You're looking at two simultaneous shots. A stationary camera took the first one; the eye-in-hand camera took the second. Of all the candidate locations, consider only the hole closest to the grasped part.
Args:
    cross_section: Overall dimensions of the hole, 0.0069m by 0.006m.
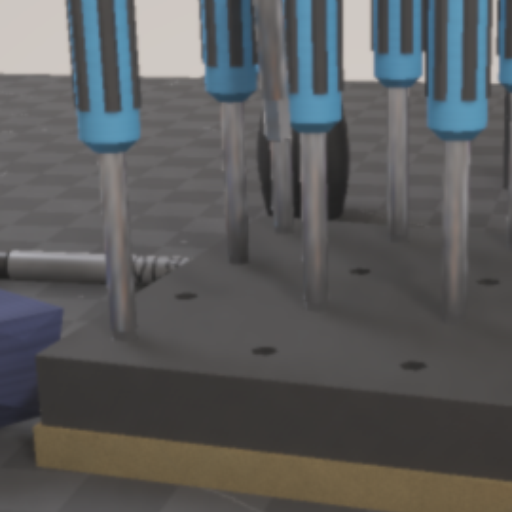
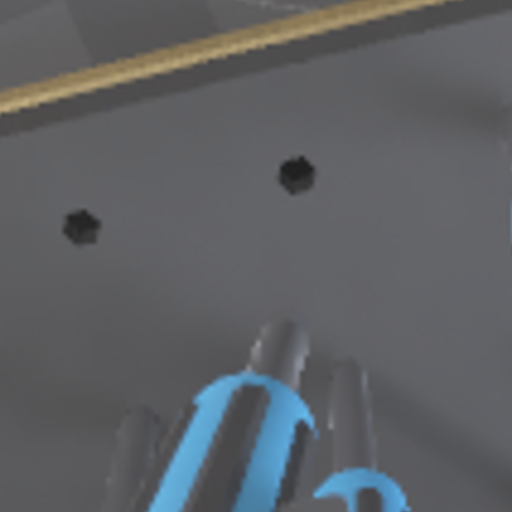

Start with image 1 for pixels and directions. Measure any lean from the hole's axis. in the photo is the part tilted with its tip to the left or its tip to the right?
right
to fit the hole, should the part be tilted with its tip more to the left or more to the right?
left
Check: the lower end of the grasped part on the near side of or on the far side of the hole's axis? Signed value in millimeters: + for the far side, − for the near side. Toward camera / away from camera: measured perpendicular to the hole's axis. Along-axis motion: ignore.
+4.1
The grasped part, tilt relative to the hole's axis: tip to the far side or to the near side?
Far side
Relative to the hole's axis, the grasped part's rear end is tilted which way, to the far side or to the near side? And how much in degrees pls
10.8° to the near side
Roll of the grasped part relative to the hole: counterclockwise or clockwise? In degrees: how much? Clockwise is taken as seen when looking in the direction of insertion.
Can't tell exactly from this view: somewhere between 20.0° clockwise and 10.0° counterclockwise. I'd look again from closer, or from another side.
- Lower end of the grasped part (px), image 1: [278, 137]
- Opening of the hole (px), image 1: [264, 351]
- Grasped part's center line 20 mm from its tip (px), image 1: [271, 51]
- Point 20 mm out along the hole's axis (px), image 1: [261, 269]
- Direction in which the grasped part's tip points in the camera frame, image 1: [0.04, 0.83, 0.56]
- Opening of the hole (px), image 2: [296, 175]
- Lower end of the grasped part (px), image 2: [288, 327]
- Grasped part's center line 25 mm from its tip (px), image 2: [273, 369]
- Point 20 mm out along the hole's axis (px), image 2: [297, 215]
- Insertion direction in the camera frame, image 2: [0.08, -0.32, 0.94]
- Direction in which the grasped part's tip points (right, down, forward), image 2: [0.16, -0.14, 0.98]
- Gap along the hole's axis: 50.0 mm
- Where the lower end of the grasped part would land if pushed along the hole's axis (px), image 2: [288, 211]
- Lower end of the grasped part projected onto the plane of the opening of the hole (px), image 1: [284, 345]
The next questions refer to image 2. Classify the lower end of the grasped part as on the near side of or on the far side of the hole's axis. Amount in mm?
6.1 mm to the far side
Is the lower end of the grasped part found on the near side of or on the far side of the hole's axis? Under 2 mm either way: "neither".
Far side
